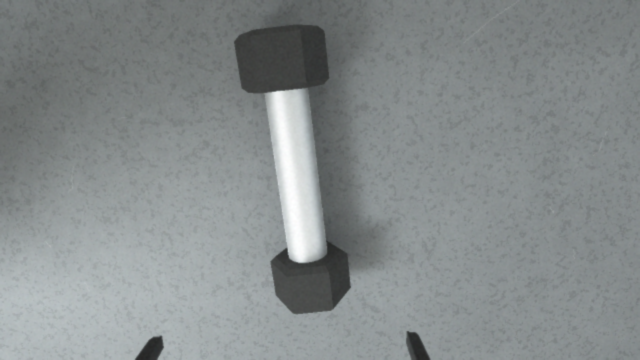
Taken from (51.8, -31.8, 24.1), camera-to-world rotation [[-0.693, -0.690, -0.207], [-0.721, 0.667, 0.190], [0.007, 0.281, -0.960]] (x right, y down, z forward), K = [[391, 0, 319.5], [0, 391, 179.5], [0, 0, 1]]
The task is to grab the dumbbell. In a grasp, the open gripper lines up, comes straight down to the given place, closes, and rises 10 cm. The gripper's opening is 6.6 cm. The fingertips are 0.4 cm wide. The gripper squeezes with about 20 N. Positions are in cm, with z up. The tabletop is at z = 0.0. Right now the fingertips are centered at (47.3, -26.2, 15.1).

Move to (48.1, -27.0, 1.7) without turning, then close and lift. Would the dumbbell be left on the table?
No.

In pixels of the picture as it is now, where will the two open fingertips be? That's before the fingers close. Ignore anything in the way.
(247, 171) and (358, 170)

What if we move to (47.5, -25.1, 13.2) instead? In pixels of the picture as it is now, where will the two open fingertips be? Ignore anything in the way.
(159, 318) and (363, 315)

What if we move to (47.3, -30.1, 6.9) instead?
(287, 167) and (432, 164)

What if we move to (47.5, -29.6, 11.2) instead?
(264, 204) and (453, 201)

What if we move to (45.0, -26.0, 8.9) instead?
(255, 280) and (405, 278)
